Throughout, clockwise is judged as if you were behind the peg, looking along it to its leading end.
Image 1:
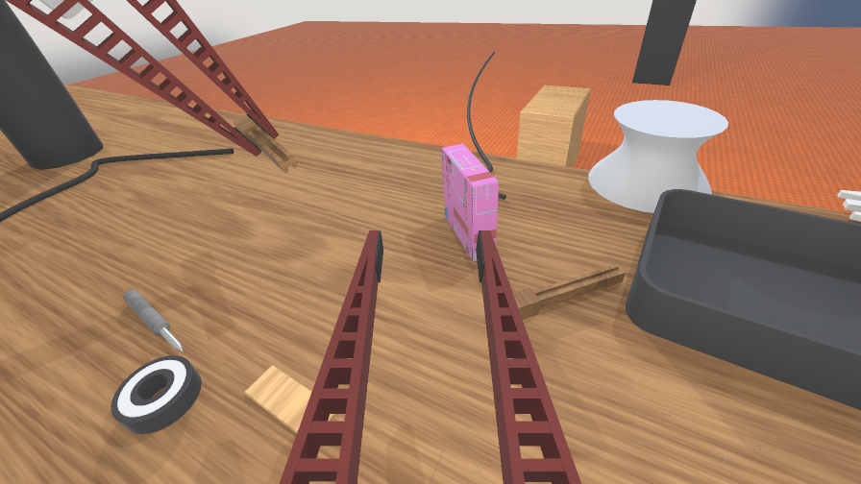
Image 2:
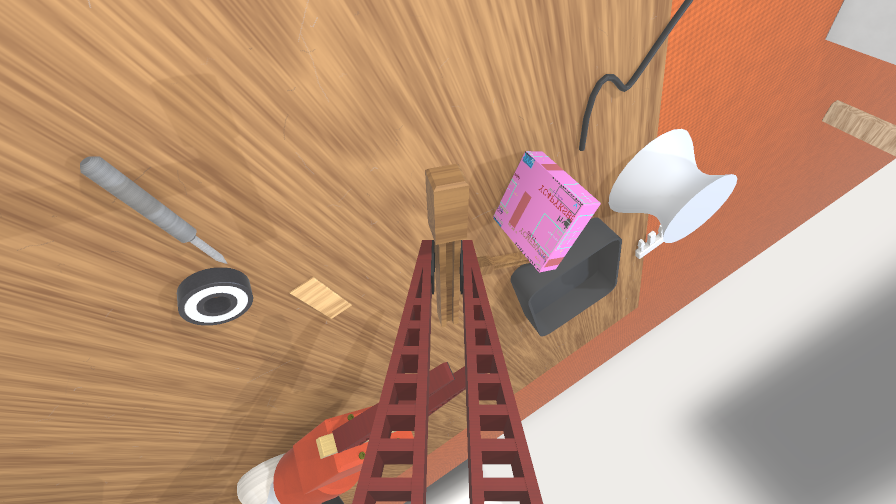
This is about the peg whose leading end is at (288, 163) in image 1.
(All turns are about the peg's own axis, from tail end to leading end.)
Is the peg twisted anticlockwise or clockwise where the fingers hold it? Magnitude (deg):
16° anticlockwise
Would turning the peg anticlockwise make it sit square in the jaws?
No
